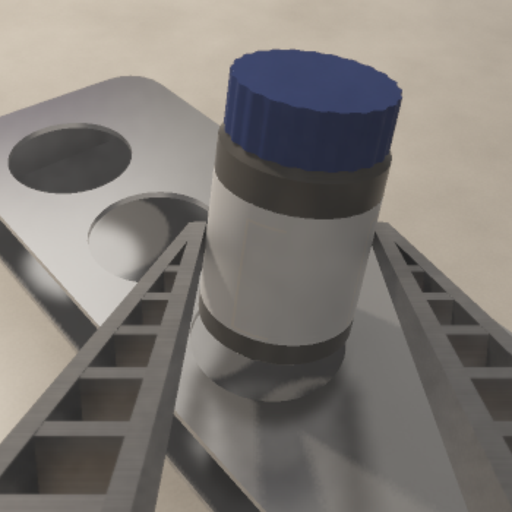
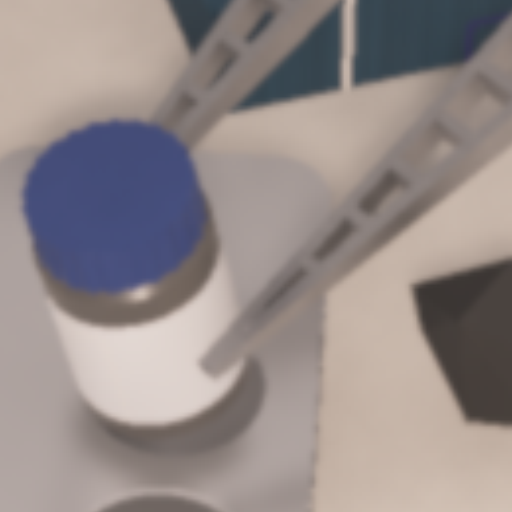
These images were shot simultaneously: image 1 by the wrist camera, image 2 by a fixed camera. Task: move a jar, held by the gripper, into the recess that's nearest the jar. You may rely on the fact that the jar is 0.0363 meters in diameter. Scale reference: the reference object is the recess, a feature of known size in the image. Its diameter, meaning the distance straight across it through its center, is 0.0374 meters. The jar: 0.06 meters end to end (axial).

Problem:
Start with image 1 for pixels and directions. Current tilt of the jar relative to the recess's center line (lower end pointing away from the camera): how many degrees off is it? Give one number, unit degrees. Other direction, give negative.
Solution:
-10
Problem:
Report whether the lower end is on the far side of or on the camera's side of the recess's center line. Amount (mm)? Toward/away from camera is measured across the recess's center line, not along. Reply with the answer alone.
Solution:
Far side, 2 mm
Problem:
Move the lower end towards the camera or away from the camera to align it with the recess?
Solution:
Towards
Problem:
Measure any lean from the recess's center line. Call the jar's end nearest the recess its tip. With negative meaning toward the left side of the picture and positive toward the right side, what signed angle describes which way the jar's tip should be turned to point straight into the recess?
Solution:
+4°
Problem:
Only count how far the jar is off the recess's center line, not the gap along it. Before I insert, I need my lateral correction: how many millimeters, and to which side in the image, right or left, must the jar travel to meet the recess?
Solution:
1 mm, left
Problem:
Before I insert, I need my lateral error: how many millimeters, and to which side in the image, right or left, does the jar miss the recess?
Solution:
1 mm, right
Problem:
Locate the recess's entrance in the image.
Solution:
(268, 335)
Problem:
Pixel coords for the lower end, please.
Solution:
(274, 317)
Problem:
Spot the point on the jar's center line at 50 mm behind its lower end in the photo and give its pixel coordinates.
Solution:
(308, 125)
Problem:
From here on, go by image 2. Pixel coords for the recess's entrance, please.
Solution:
(176, 387)
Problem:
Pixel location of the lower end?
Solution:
(166, 373)
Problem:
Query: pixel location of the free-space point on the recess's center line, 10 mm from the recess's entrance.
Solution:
(175, 355)
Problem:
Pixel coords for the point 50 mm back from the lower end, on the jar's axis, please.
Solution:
(118, 219)
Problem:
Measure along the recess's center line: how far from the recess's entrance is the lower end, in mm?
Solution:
5 mm
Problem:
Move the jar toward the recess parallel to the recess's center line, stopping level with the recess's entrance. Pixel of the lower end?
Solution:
(166, 388)
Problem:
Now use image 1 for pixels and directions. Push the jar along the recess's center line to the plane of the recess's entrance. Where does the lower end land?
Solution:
(272, 330)
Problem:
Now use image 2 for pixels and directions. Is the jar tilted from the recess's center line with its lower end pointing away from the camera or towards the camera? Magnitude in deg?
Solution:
Away, 3°
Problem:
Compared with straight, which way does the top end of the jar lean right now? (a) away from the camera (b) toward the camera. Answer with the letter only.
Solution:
b
